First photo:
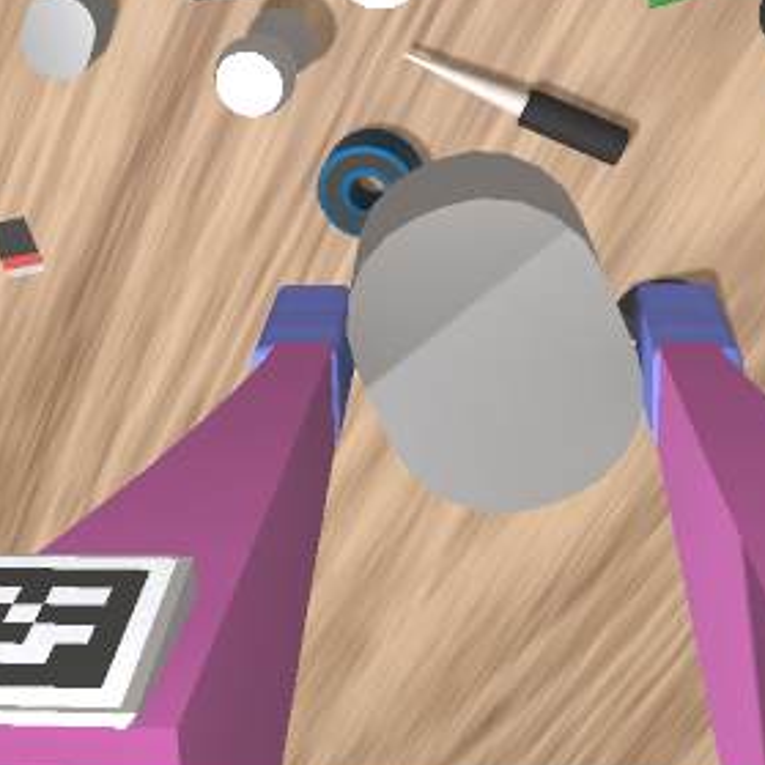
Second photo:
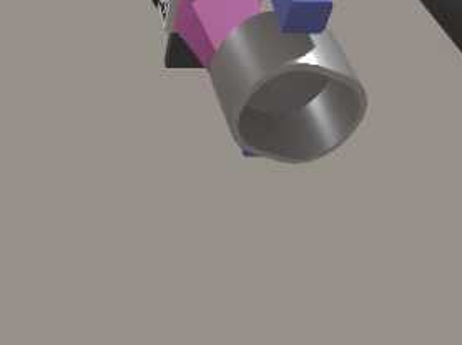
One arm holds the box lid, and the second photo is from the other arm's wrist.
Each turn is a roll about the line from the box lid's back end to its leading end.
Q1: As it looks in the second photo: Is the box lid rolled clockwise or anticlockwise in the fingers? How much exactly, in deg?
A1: Clockwise, 21°

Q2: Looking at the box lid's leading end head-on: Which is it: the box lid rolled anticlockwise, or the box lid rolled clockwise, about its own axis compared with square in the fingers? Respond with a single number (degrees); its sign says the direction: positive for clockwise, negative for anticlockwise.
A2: +21

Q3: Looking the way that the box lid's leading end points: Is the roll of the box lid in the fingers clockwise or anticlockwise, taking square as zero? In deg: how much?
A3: Anticlockwise, 21°
